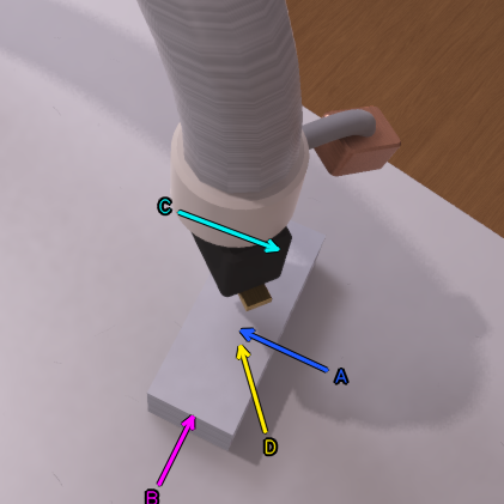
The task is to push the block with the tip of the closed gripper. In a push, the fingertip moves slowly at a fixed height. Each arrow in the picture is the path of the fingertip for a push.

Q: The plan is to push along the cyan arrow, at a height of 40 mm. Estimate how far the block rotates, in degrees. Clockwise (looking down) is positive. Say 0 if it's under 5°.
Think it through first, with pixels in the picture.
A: The push goes from (179, 212) to (277, 249).
In the picture, it goes mostly right.
The center of mass is at (238, 321). Projected to the push's height, it's at (240, 313).
The push's line passes above the center of mass.
Pushing right, above the center of mass, turns it clockwise.
Answer: 22
